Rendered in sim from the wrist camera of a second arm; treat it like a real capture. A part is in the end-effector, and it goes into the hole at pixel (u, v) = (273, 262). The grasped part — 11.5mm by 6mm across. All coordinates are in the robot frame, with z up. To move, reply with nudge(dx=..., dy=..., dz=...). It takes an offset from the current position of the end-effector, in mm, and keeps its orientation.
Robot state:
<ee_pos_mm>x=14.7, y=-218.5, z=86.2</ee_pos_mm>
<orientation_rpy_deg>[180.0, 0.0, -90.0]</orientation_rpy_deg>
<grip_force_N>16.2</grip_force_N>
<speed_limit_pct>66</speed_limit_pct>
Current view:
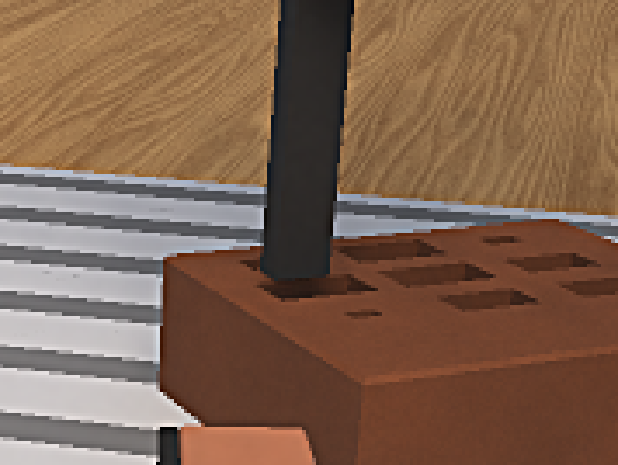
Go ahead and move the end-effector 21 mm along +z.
nudge(dx=0.0, dy=0.0, dz=21.0)
